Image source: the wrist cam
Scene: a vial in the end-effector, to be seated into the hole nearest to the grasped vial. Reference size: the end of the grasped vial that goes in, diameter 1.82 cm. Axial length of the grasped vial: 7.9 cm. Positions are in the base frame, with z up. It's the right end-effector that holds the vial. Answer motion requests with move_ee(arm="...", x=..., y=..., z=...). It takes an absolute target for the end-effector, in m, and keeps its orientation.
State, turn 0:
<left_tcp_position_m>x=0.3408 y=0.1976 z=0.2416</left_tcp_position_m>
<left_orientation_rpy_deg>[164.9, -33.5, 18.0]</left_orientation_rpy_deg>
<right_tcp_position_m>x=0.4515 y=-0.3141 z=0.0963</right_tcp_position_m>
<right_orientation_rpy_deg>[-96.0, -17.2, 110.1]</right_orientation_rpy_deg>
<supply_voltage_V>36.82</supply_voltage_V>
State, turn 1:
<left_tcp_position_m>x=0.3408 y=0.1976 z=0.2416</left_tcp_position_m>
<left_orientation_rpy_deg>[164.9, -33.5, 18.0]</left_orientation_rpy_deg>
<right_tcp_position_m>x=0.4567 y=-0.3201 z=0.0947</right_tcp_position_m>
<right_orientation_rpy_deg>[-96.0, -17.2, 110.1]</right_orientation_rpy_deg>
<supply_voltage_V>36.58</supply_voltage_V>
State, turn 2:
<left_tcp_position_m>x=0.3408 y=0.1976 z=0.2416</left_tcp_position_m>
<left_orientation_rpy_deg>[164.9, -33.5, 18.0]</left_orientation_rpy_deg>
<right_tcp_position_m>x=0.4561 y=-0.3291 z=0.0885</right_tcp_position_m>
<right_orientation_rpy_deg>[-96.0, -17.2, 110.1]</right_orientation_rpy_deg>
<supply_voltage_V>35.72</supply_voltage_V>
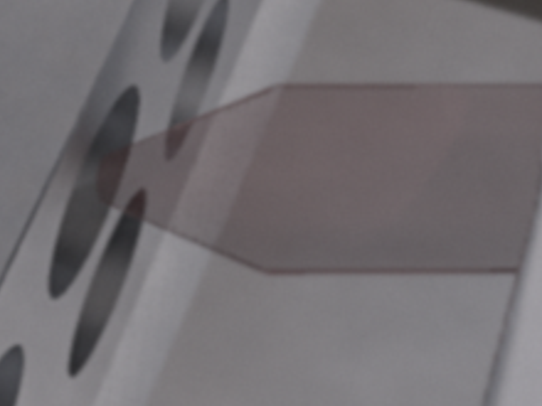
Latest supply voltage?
35.72 V
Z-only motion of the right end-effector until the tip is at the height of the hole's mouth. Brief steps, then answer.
Now at x=0.4561 y=-0.3291 z=0.0885
Move by x=0.0000 y=0.0000 z=-0.0009
x: 0.4561 + 0.0000 = 0.4561
y: -0.3291 + 0.0000 = -0.3291
z: 0.0885 - 0.0009 = 0.0876
Answer: move_ee(arm="right", x=0.4561, y=-0.3291, z=0.0876)
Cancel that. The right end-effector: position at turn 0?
x=0.4515 y=-0.3141 z=0.0963
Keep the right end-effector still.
move_ee(arm="right", x=0.4561, y=-0.3291, z=0.0885)
